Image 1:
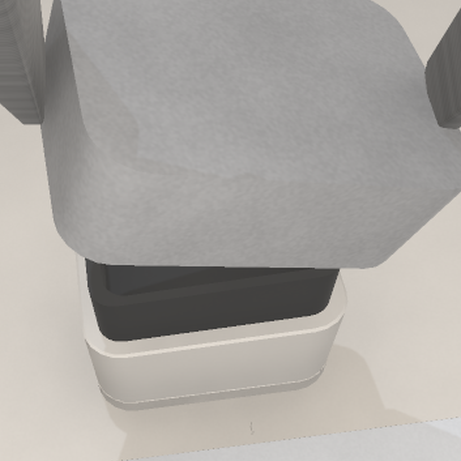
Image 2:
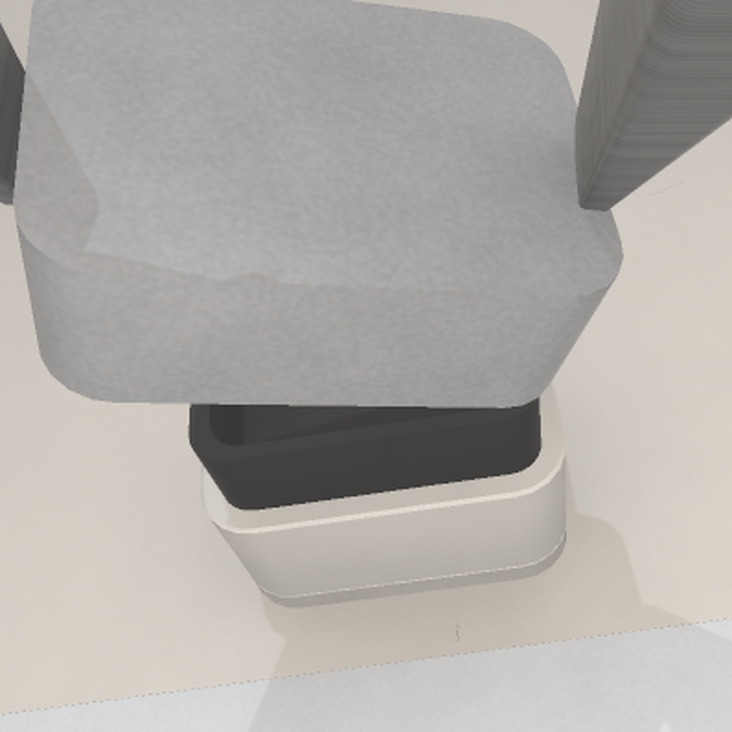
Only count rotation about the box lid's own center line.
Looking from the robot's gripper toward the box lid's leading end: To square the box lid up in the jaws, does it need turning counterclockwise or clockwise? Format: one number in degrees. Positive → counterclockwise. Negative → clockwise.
-10
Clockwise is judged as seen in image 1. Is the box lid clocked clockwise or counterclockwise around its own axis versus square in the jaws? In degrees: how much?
10° counterclockwise
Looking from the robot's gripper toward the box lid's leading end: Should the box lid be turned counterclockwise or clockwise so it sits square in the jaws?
clockwise
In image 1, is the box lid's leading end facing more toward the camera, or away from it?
away
